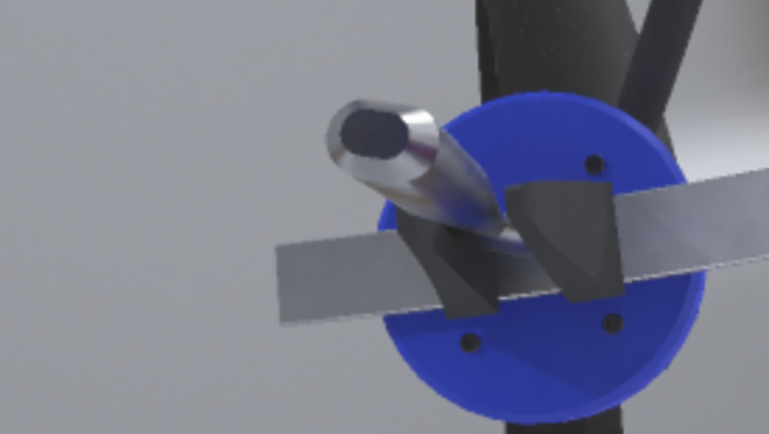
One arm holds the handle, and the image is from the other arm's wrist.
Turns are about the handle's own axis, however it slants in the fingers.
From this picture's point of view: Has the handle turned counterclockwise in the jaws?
No
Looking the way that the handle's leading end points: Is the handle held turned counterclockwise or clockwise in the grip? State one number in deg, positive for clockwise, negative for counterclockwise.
-17
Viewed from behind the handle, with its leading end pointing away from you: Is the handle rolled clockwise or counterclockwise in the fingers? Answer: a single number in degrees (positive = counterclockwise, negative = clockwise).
17
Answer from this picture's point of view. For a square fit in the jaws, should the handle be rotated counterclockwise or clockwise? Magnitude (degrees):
Counterclockwise, 17°
